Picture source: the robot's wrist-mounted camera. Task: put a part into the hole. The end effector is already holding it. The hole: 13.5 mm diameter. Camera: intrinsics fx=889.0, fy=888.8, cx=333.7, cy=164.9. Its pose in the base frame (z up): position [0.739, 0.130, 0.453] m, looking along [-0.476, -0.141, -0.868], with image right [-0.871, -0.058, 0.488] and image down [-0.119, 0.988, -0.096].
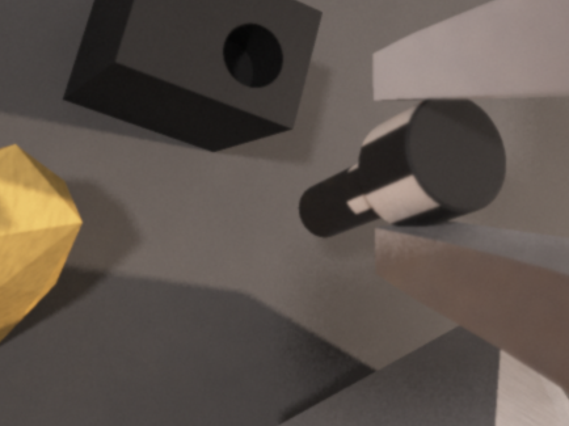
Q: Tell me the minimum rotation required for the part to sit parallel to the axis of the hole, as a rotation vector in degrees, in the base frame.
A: [-9, -1, 0]
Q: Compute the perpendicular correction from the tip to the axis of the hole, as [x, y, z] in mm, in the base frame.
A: [12.0, -31.6, 0.0]
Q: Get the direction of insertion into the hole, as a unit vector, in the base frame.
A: [0.00, 0.00, -1.00]
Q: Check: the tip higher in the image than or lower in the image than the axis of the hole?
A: Lower
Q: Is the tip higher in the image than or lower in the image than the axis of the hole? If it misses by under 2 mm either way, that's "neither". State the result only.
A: Lower
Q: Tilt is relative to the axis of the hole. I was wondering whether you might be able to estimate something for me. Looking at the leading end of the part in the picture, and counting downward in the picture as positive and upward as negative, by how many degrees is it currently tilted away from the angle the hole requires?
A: +8°
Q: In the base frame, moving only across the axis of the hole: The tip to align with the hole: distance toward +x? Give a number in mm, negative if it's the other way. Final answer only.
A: 12
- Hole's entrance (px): [253, 55]
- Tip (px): [322, 211]
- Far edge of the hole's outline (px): [281, 48]
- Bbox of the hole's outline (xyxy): [223, 23, 283, 87]
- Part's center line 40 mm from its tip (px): [439, 160]
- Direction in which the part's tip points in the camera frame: [-0.47, 0.24, 0.85]
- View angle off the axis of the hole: 27 deg
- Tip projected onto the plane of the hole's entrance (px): [295, 213]
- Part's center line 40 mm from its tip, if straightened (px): [444, 197]
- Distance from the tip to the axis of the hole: 34 mm
